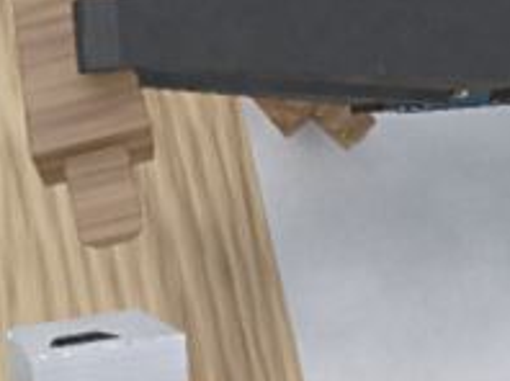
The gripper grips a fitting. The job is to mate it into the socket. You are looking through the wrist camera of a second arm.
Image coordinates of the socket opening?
(81, 338)
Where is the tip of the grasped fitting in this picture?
(114, 240)
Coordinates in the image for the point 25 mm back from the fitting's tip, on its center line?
(89, 133)
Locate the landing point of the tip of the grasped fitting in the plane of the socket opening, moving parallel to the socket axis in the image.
(121, 331)
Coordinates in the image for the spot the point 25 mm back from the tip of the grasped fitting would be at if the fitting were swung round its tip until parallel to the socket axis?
(104, 120)
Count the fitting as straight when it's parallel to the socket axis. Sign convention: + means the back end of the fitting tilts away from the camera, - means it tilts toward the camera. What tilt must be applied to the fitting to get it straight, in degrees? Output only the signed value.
-23
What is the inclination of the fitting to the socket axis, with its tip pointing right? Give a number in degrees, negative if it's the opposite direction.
7
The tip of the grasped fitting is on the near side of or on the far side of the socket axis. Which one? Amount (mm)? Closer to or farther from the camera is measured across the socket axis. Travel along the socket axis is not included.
Can't tell exactly from this view: probably between 5.0 mm to the near side and 6.0 mm to the far side. A closer look or another angle would help.
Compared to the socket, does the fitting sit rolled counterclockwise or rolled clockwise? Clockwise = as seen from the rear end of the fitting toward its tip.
Clockwise
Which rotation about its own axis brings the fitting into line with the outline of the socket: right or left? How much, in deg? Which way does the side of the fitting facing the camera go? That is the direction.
Right, 18 degrees
